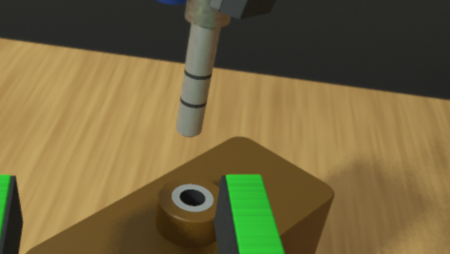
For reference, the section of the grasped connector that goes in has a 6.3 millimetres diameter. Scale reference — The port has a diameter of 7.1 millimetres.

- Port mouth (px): [192, 197]
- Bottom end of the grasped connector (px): [188, 132]
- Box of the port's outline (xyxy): [179, 189, 205, 206]
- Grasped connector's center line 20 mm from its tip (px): [200, 59]
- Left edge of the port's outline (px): [179, 195]
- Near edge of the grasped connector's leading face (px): [187, 137]
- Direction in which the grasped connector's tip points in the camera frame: [-0.07, 0.79, 0.61]
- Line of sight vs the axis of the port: 49.8°
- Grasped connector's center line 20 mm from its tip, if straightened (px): [197, 59]
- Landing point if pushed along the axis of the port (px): [178, 203]
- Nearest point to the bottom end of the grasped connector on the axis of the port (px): [203, 126]

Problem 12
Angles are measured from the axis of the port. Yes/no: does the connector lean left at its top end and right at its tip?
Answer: no

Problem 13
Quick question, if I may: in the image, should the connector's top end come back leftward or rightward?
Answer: It should come back 1.6° leftward.

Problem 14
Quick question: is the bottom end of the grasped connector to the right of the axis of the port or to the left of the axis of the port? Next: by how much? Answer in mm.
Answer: 3.4 mm left

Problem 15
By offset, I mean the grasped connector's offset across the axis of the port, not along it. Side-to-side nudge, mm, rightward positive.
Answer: 3.4 mm

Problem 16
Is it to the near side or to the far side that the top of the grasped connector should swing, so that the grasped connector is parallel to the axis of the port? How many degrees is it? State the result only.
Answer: 0.7° to the near side

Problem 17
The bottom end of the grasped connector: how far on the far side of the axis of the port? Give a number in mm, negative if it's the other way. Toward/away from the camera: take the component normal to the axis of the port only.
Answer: -3.2

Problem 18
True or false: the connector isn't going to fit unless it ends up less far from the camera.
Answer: False
